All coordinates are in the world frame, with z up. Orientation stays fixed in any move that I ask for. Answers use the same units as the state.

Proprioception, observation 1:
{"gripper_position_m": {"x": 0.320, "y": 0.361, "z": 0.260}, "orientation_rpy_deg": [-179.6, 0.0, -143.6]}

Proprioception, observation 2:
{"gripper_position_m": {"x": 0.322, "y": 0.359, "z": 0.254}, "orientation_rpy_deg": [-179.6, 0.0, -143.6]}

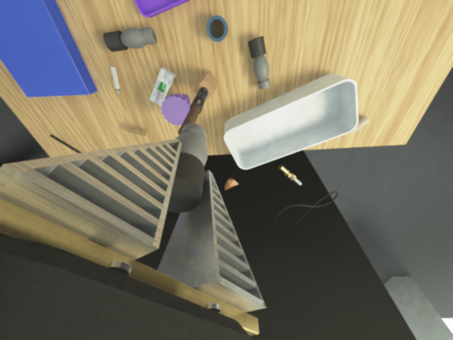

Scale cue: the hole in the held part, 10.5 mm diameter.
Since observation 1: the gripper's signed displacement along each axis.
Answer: {"x": 0.002, "y": -0.002, "z": -0.006}
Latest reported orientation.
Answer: [-179.6, 0.0, -143.6]
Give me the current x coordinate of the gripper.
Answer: 0.322 m
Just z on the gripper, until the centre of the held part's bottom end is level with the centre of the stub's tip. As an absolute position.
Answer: {"x": 0.322, "y": 0.359, "z": 0.250}
